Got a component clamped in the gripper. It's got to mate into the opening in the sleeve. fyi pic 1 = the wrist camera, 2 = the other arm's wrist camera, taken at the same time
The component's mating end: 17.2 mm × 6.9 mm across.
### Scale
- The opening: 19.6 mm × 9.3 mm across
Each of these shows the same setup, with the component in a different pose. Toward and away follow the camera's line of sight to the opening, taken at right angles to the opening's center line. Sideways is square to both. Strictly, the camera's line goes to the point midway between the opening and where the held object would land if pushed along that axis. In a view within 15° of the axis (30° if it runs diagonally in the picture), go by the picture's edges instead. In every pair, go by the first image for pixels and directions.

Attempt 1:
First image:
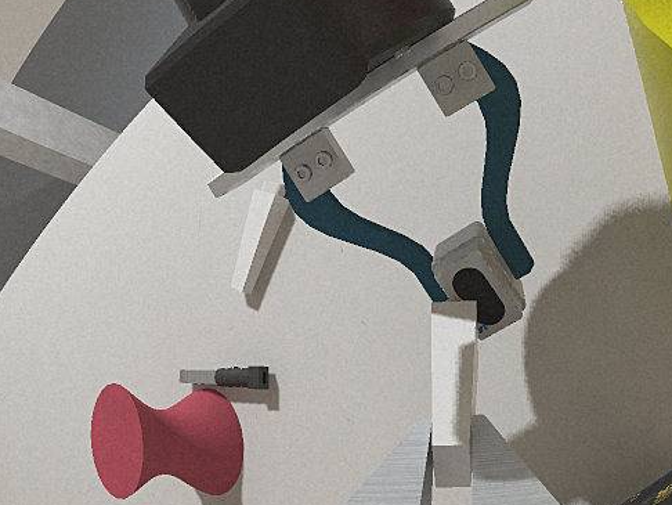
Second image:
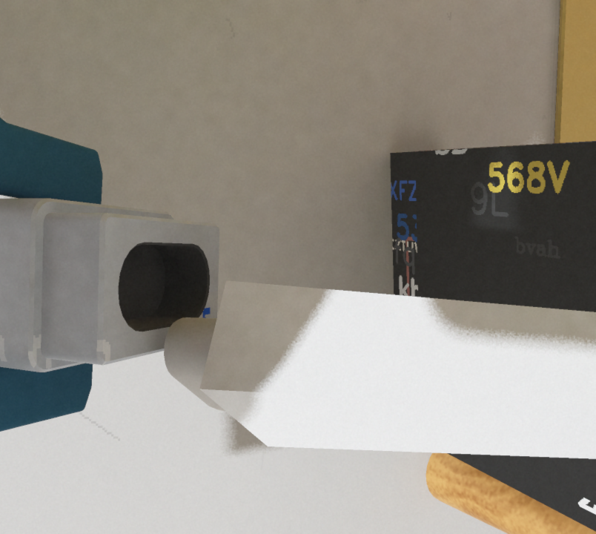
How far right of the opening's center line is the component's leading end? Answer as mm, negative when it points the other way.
-6

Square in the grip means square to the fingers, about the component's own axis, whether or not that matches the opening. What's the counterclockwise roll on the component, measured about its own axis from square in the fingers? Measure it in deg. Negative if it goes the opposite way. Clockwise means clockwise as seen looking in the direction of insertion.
-3

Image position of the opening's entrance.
(478, 297)

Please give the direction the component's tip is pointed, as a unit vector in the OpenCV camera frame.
[0.04, -0.21, 0.98]

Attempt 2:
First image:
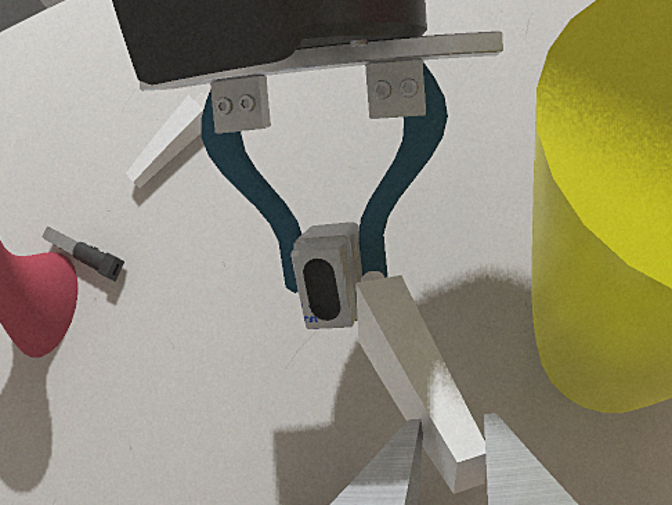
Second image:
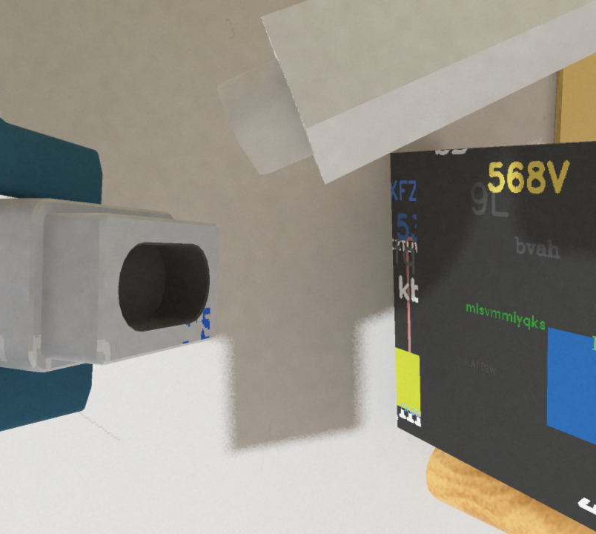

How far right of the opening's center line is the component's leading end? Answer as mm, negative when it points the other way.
13

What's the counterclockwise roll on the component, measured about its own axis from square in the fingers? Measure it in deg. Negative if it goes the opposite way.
-10

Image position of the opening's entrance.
(321, 290)

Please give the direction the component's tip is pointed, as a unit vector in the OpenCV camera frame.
[-0.38, -0.40, 0.83]
